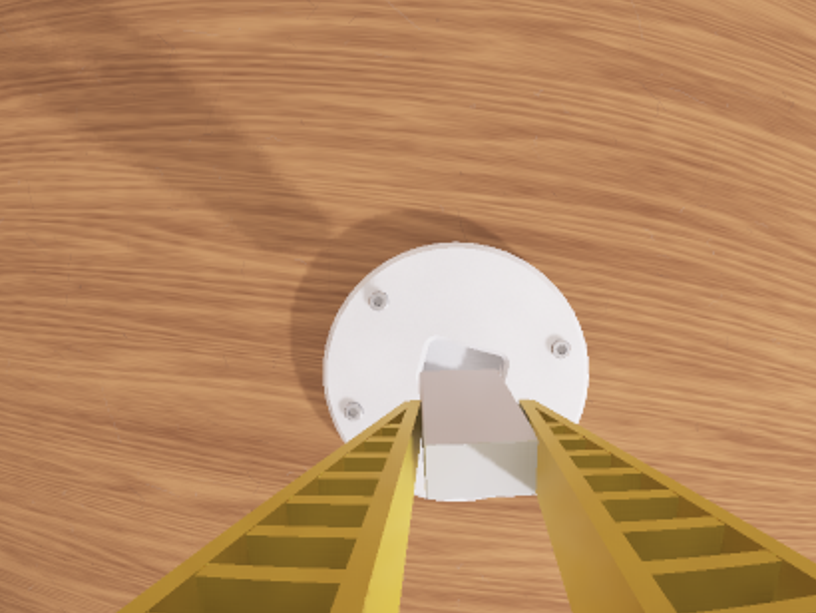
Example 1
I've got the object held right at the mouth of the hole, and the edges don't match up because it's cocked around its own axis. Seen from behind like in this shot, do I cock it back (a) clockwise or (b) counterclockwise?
a
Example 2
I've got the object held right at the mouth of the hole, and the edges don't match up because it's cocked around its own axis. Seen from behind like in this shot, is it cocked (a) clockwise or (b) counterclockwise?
b
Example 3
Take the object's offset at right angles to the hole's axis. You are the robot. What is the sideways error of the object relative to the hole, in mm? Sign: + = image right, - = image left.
-1.1 mm
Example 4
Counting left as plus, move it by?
-1.1 mm
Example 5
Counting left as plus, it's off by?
1.1 mm
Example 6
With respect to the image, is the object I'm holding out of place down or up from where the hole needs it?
up
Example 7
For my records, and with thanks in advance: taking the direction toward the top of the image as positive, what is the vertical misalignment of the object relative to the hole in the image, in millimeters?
+1.1 mm
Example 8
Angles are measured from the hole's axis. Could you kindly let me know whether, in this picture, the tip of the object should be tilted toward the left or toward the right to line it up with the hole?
The tip should be tilted toward the right.
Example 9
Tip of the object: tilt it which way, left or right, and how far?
4.6° to the right
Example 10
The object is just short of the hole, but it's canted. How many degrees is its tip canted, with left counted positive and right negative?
+4.6°
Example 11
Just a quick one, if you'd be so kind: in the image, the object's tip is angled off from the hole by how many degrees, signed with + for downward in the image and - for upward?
-2.0°
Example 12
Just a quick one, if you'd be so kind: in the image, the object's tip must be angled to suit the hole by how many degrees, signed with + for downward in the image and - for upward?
+2.0°
